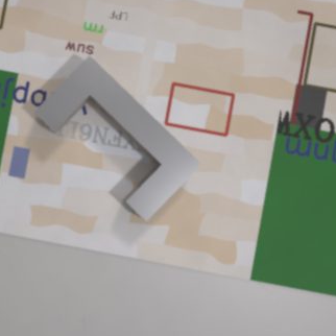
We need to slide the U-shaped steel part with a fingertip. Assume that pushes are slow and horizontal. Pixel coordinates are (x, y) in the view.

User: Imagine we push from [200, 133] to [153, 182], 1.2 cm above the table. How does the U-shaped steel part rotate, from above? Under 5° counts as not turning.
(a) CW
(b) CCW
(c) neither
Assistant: a
